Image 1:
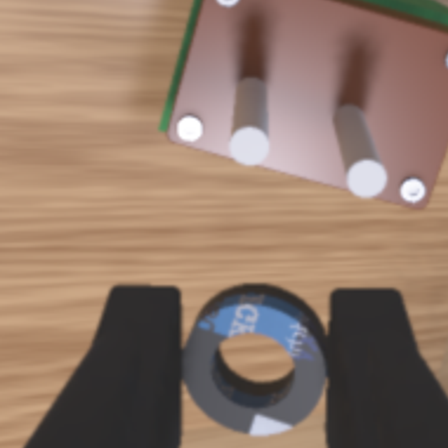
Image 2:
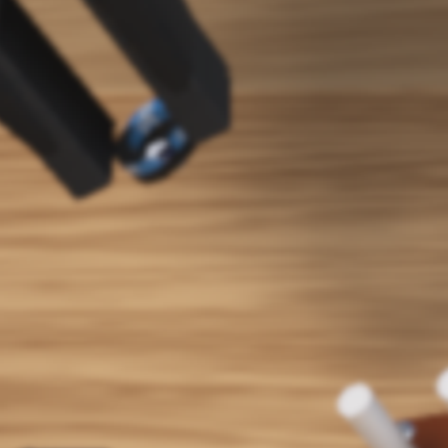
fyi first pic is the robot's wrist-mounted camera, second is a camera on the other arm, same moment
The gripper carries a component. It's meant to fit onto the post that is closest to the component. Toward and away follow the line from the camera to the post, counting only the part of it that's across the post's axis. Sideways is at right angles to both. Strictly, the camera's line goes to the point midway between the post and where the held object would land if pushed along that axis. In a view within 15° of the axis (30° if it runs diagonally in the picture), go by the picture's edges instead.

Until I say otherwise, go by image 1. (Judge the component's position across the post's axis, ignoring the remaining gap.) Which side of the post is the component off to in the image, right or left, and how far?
Right, 2 mm

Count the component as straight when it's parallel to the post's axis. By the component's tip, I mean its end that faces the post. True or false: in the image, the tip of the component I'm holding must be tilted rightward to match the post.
False

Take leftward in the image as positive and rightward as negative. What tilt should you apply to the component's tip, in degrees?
8°
